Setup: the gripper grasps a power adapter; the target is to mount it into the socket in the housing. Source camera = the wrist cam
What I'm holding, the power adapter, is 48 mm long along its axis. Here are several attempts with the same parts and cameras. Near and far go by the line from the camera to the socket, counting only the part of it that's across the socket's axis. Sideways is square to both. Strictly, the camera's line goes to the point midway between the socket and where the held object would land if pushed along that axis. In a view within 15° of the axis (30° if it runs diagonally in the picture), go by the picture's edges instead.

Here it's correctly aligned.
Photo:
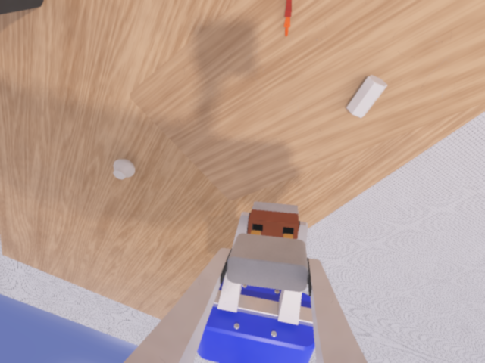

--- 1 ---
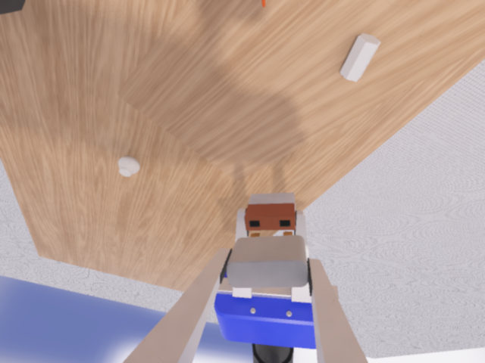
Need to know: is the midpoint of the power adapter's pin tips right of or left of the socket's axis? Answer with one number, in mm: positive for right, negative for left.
2.7
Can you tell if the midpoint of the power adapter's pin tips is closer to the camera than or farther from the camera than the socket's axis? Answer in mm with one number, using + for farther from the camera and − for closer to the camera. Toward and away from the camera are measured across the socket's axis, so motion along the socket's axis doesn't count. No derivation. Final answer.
1.8
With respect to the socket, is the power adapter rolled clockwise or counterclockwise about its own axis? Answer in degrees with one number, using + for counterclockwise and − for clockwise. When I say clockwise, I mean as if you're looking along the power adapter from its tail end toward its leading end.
2
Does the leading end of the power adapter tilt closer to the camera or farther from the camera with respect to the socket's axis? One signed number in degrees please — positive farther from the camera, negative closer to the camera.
8

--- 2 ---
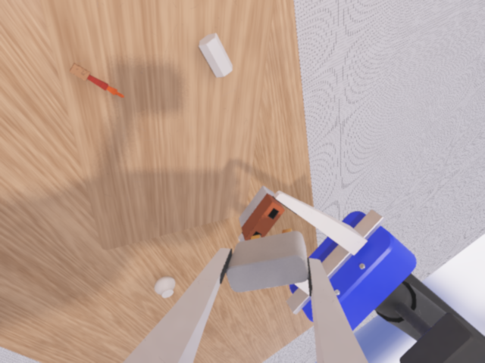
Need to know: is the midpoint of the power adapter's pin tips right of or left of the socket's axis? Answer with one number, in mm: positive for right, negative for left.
2.0
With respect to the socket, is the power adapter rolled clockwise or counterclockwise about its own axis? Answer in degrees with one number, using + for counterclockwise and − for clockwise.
-38
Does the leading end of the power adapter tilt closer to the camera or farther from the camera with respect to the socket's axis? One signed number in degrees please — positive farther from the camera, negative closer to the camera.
9

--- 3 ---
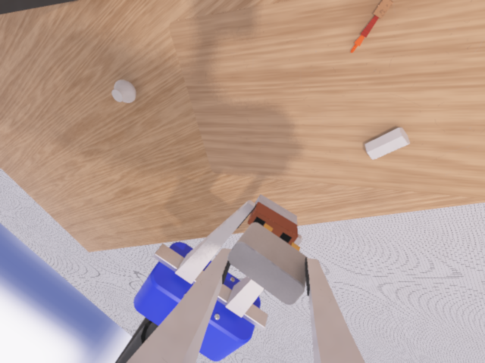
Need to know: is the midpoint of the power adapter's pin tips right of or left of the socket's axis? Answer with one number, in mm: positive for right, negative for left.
6.7
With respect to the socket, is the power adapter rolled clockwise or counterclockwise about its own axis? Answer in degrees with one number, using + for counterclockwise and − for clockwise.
0
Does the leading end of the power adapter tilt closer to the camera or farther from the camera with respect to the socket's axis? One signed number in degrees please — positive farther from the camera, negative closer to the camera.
1
